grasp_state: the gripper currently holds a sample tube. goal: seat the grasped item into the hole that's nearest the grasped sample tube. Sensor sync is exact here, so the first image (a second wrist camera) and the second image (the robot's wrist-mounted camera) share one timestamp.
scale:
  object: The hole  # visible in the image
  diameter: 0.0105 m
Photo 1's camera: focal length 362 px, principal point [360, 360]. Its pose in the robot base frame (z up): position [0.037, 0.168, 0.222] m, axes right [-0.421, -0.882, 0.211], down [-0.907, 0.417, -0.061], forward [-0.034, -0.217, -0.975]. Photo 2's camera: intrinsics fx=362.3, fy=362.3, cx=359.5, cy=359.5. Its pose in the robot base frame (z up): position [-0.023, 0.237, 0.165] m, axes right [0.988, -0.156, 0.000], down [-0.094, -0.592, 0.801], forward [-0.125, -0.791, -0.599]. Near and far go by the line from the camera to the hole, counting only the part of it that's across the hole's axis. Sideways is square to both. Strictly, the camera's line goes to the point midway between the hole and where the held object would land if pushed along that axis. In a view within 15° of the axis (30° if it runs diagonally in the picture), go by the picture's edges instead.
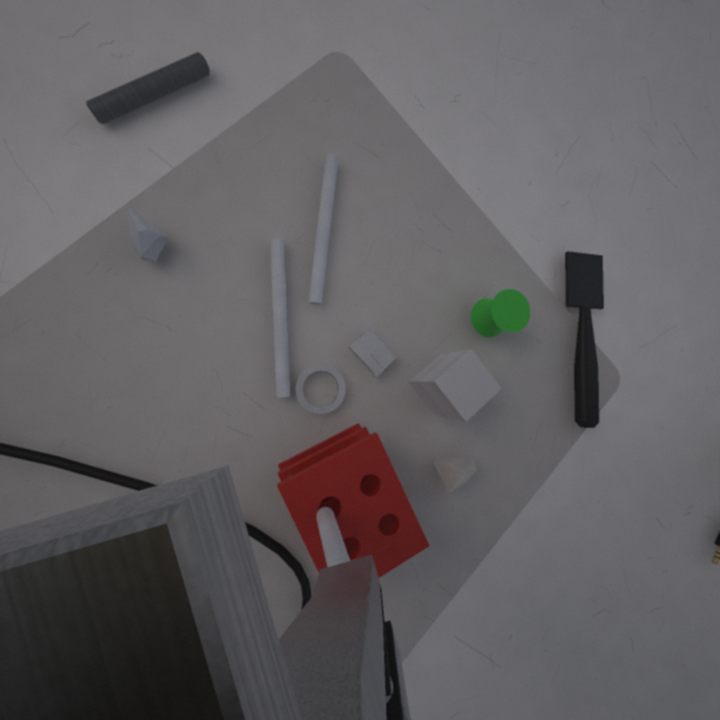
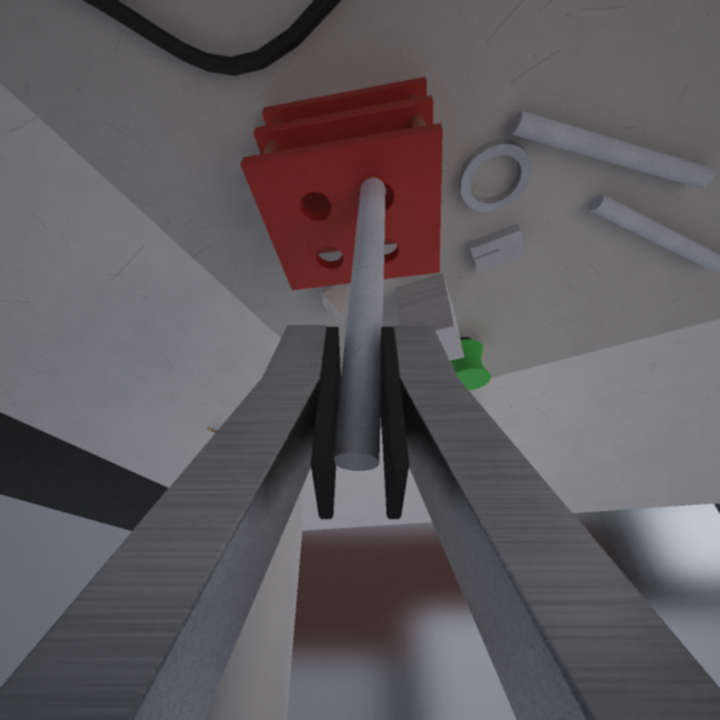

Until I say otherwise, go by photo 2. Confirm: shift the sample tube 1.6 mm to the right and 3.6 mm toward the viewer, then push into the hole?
Not yet. That move goes the wrong way. Swing the sample tube's rear end 3.0° to the right, pivoting on its leading end. Shift the sample tube 1.6 mm to the right and 3.6 mm away from the viewer. Then slide it straight in.
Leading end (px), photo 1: [324, 514]
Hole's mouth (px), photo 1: [330, 508]
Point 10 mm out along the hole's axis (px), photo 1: [333, 515]
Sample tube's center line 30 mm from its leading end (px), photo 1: [333, 546]
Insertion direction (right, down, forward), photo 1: [-0.21, 0.06, 0.98]
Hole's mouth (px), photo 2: [378, 198]
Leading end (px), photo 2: [373, 188]
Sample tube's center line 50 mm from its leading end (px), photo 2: [366, 291]
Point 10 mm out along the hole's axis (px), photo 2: [379, 214]
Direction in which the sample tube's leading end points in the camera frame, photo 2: [0.05, -0.79, 0.61]
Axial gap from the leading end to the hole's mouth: 0.4 mm
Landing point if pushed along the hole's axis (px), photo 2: [373, 188]
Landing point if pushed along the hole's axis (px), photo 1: [324, 514]
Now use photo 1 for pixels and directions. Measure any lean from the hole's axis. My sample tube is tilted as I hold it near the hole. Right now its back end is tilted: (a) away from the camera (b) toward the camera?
a
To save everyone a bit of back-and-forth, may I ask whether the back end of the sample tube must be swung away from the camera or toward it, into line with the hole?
Toward
